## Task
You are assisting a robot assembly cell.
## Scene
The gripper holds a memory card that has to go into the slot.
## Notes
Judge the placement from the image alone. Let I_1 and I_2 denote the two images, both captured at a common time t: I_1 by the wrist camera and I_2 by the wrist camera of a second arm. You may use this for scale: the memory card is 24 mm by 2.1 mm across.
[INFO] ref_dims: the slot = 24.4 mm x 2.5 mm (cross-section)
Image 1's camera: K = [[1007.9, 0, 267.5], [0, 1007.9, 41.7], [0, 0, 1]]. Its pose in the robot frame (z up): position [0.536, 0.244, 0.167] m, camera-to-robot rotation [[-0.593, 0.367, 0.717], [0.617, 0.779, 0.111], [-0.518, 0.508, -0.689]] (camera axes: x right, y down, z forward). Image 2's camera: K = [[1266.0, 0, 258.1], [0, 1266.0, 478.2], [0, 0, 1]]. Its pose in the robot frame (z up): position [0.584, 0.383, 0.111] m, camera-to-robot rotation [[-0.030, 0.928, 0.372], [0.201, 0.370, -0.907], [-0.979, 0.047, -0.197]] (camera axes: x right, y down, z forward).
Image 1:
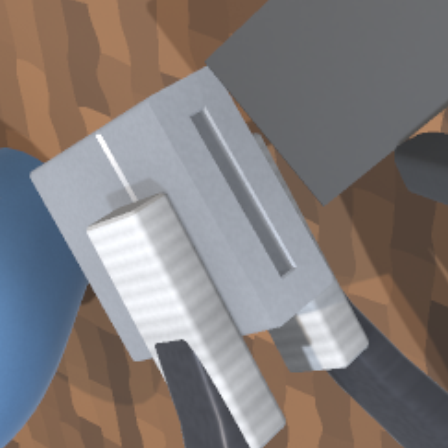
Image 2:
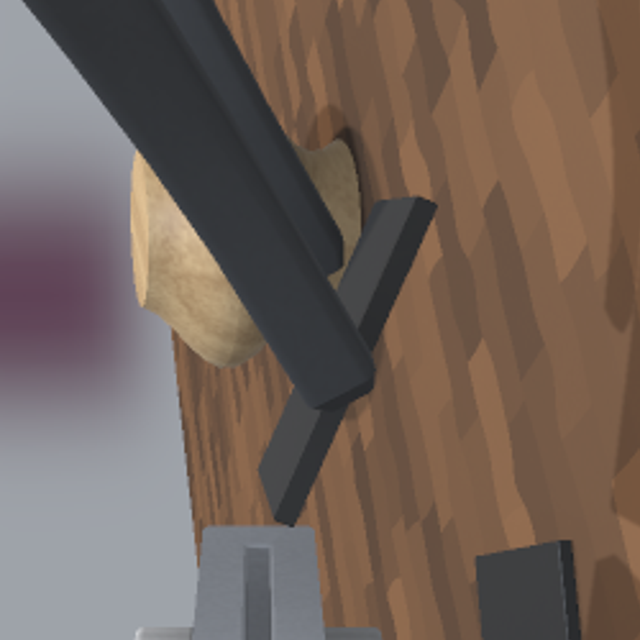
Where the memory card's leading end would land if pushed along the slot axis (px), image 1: (229, 149)
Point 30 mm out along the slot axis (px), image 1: (393, 127)
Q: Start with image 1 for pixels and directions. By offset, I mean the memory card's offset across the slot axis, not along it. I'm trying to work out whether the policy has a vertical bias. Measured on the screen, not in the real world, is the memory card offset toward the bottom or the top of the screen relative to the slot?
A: Top
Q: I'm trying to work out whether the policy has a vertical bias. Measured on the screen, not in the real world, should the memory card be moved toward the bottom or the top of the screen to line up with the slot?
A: Bottom
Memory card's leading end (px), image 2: (273, 497)
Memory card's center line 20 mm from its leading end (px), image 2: (354, 315)
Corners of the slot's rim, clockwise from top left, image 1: (191, 116), (204, 108), (294, 266), (282, 276)
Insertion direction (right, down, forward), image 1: [-0.58, 0.35, 0.74]
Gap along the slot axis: 8.4 mm
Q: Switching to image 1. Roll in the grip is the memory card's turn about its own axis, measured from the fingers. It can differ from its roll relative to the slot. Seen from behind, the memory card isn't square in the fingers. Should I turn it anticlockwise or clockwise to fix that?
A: anticlockwise
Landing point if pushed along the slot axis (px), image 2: (273, 571)
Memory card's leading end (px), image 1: (265, 131)
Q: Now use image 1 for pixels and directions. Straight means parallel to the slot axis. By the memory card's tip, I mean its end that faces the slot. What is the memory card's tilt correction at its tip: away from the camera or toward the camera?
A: The tip needs 23° away from the camera.
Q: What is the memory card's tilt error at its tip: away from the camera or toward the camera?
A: The tip is off by 23° toward the camera.
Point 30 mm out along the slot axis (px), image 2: (258, 303)
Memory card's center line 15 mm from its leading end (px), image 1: (348, 59)
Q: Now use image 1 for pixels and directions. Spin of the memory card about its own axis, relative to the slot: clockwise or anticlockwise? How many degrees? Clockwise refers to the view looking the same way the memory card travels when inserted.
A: Anticlockwise, 1 degree
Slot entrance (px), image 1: (243, 191)
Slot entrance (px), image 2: (258, 597)
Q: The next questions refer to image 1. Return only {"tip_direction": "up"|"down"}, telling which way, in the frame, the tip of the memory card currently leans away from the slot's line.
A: {"tip_direction": "down"}
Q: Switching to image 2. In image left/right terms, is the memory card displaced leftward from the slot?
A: No
